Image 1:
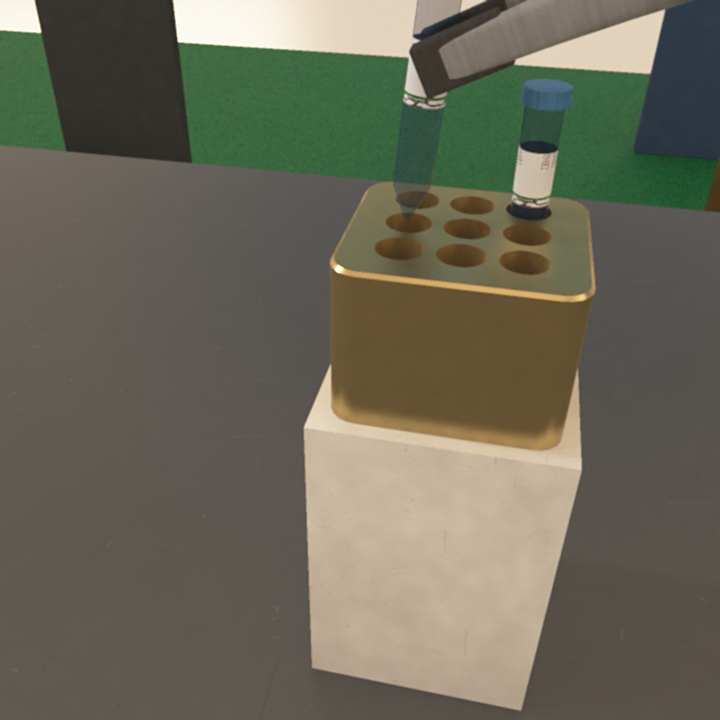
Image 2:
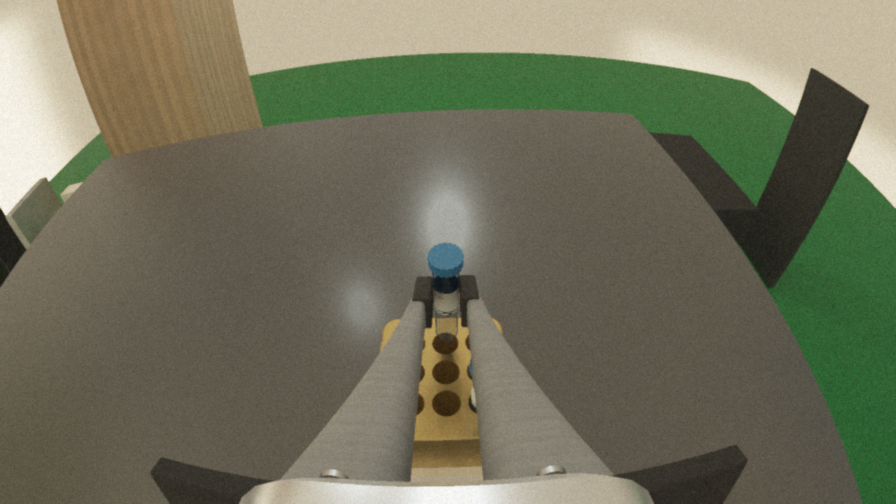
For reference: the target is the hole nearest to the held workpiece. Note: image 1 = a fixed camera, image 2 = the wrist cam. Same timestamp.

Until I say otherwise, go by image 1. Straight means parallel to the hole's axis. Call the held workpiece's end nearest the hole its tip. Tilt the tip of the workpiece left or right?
Right
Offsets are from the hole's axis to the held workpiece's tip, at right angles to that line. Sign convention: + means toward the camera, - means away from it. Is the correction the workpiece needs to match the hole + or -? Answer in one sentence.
The correction is +.
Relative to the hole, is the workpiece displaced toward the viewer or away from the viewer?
Away from the viewer
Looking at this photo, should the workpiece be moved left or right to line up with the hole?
It should be moved right.
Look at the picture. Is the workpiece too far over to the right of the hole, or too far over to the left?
left
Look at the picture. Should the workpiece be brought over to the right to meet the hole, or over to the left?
right
